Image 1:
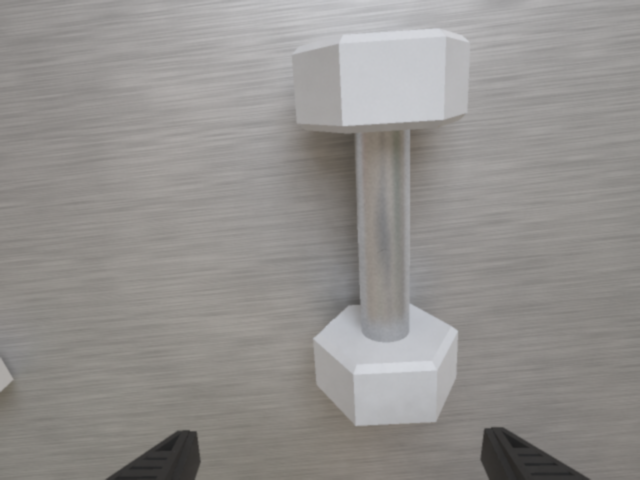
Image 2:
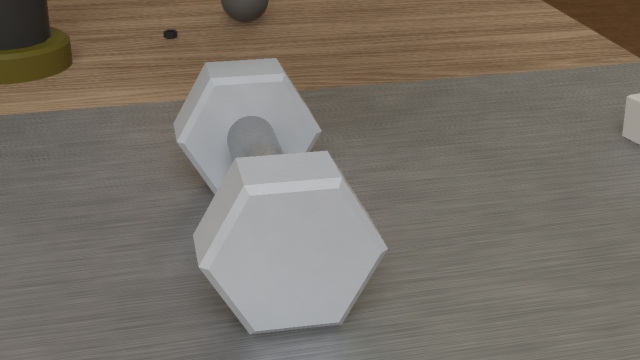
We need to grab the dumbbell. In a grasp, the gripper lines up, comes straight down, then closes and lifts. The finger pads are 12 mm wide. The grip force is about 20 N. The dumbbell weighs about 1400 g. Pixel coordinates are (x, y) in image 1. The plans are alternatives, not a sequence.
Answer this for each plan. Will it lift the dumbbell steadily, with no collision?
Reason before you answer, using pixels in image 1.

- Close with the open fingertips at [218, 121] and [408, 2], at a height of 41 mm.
Way in: clear.
The fingers overlap it by 22 mm from their tips.
They meet a corner or a slope.
That's too steep for friction to hold.
Answer: No.

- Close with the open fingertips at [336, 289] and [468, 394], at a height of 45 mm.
Way in: clear.
The fingers overlap it by 19 mm from their tips.
They meet a corner or a slope.
That's too steep for friction to hold.
Answer: No.
